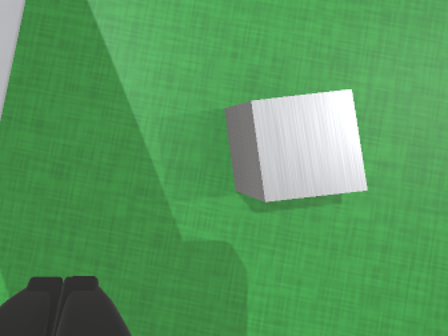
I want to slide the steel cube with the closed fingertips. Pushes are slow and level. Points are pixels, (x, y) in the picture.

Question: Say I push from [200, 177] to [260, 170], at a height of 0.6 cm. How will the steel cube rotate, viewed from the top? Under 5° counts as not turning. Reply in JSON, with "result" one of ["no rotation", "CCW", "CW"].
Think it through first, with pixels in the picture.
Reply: In the picture, it goes mostly right.
The center of mass is at [288, 144]. Projected to the push's height, it's at [275, 144].
The push's line passes below the center of mass.
Pushing right, below the center of mass, turns it counterclockwise.
Answer: {"result": "CCW"}
